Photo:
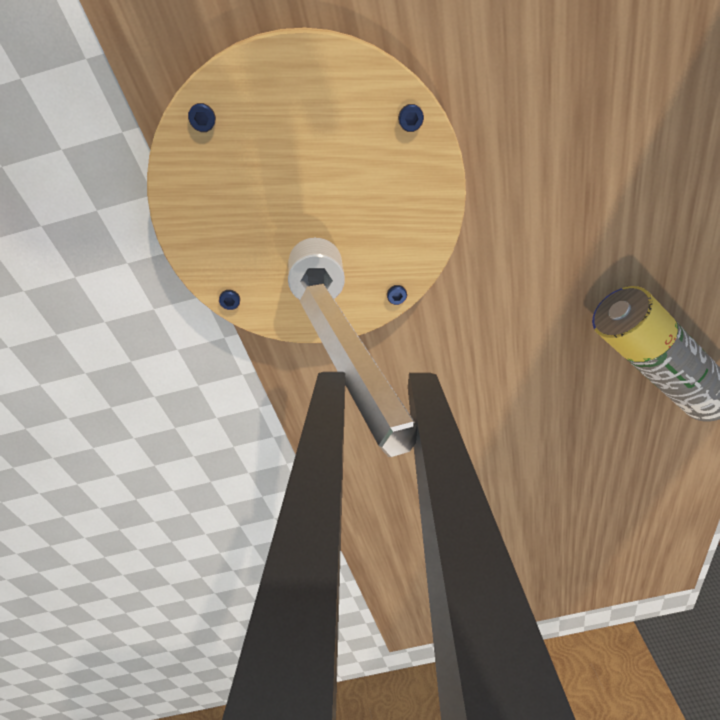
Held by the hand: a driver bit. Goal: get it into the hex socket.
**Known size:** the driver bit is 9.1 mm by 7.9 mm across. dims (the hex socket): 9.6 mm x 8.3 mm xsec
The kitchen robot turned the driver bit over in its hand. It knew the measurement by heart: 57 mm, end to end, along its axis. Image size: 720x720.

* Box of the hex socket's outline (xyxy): [300, 267, 332, 293]
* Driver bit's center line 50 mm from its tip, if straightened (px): [322, 428]
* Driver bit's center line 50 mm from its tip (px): [387, 418]
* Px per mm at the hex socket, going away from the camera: 3.1
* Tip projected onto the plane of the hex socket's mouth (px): [314, 280]

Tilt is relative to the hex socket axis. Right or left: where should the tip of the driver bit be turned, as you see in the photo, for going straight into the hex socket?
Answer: right

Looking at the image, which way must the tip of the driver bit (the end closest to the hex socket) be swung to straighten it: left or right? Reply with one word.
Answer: right
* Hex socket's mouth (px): [316, 281]
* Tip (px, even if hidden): [315, 297]
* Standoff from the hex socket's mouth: 9.7 mm

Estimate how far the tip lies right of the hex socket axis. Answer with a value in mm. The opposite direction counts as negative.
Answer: -0.7
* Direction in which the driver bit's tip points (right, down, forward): [-0.35, -0.56, 0.75]
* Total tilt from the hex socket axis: 15 degrees
